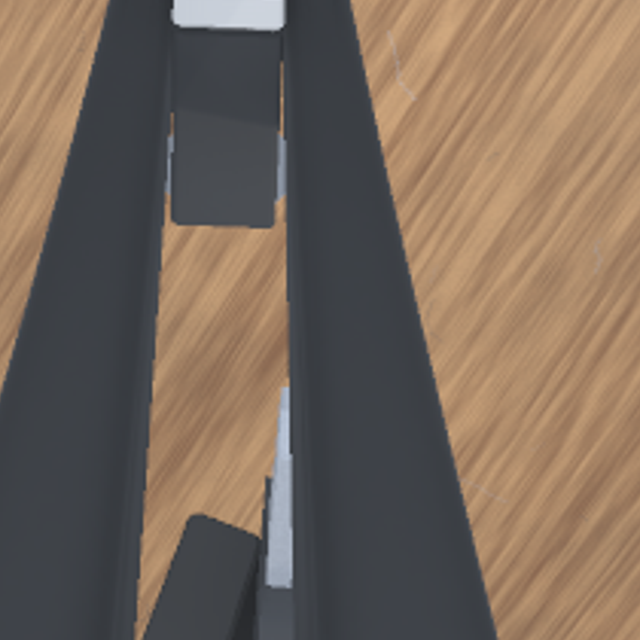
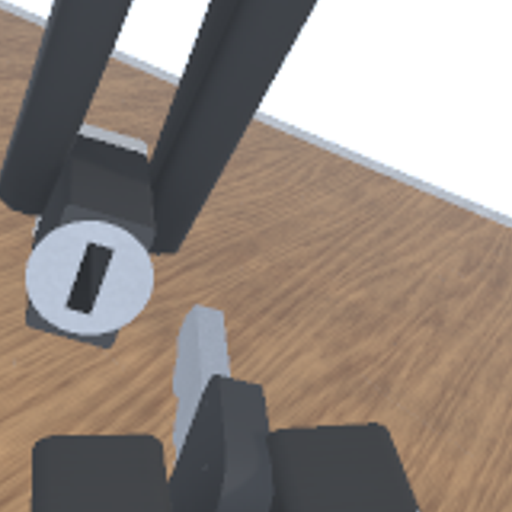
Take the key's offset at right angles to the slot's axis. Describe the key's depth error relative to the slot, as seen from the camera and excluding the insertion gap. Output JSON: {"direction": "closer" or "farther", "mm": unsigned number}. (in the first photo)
{"direction": "closer", "mm": 8.1}
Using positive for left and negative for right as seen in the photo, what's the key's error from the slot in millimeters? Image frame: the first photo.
-8.1 mm
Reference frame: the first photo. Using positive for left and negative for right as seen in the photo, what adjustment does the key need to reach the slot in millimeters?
+8.1 mm
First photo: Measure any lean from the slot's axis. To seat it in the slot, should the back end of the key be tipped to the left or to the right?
right
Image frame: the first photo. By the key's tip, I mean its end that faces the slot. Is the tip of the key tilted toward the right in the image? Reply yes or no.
yes
